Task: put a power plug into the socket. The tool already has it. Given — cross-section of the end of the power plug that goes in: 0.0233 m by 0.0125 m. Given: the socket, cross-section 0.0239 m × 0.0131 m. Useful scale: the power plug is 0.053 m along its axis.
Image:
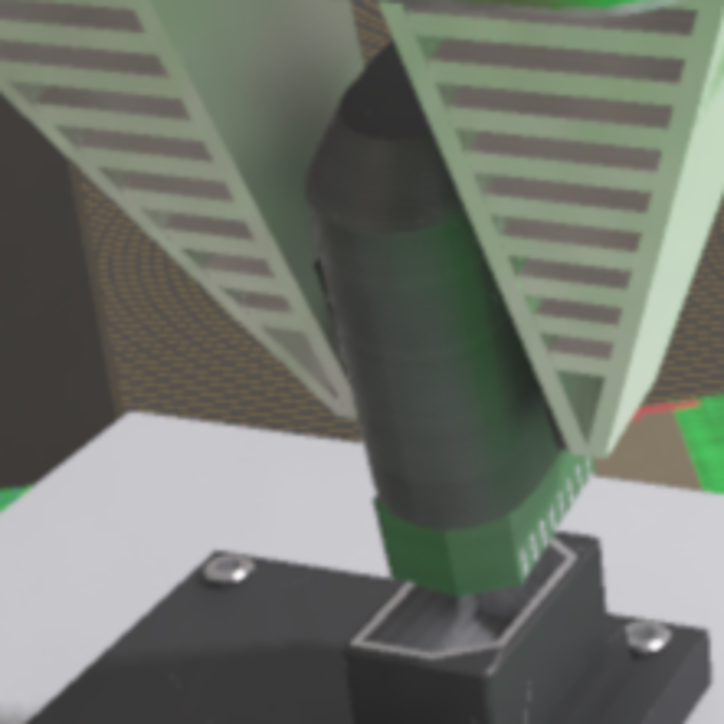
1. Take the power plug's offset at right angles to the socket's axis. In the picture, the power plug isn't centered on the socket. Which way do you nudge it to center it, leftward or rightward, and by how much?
Leftward, 4 mm
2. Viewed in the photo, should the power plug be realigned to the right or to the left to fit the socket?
Left
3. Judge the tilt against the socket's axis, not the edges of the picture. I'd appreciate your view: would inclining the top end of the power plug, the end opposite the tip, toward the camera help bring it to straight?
No
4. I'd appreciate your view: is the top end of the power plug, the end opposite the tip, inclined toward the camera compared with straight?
Yes
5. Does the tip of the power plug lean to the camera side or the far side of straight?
It leans to the far side, by 16°.
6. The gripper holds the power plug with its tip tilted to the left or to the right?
The tip is tilted to the right.
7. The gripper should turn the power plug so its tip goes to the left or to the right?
So the tip goes to the left.
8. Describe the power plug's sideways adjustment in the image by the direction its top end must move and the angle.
Right, 3°
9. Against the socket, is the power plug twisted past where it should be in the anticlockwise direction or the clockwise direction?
clockwise
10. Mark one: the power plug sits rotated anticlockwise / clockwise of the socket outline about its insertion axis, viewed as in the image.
clockwise
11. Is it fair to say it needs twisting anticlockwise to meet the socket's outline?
Yes
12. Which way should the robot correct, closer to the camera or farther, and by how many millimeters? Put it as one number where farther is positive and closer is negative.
+2 mm
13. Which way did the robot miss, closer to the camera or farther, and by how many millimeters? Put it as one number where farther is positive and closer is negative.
-2 mm
